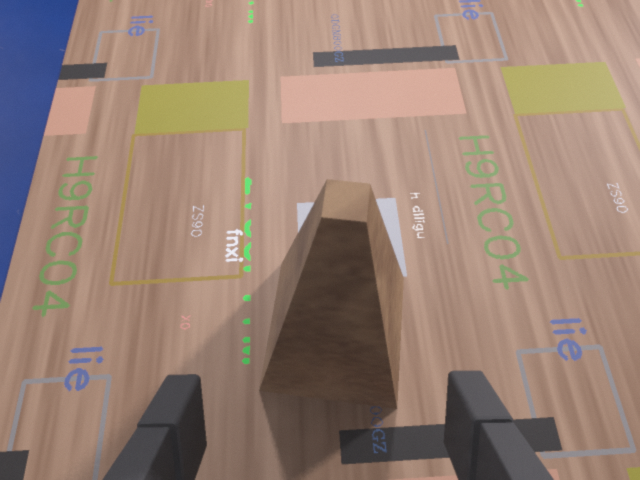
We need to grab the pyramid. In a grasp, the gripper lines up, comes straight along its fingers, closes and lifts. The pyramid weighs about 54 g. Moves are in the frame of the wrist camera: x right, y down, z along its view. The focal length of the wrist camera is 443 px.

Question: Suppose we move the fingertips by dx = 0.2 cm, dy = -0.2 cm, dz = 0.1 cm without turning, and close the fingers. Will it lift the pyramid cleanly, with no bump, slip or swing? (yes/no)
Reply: no

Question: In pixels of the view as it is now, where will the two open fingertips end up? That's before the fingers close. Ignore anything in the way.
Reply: [213, 402] and [451, 399]
